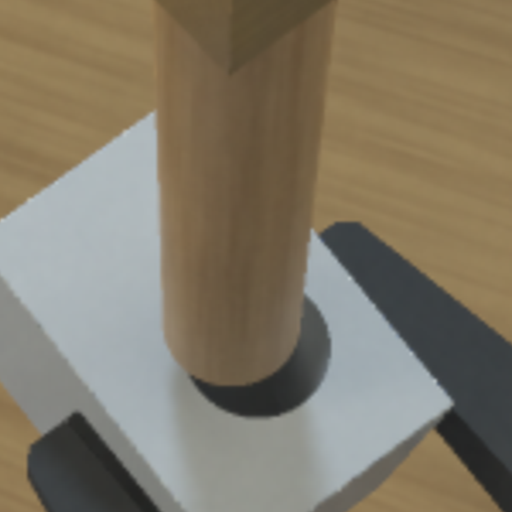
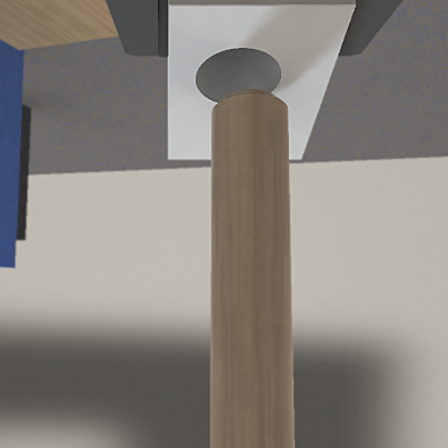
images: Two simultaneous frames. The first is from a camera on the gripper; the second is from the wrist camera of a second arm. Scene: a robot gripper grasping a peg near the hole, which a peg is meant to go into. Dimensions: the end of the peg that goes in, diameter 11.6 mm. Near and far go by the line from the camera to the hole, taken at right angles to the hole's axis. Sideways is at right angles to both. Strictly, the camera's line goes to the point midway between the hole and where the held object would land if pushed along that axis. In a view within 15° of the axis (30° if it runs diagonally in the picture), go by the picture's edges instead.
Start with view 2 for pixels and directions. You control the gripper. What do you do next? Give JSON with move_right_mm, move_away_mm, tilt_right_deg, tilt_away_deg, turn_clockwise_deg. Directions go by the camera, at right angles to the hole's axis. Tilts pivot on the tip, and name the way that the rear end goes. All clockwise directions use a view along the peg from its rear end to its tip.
{"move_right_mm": -1.5, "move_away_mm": -2.1, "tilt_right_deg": 2, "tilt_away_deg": -10, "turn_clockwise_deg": 0}
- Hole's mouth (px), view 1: (256, 346)
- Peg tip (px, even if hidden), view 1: (230, 331)
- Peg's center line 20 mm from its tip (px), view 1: (235, 218)
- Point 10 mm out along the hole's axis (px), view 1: (272, 312)
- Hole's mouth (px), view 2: (238, 78)
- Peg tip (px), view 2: (249, 102)
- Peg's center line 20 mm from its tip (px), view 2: (250, 229)
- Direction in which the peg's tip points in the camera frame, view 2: [0.01, -0.99, 0.17]
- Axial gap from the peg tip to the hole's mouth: 3.0 mm
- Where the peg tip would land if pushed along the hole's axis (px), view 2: (248, 86)
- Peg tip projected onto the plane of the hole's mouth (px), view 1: (226, 341)
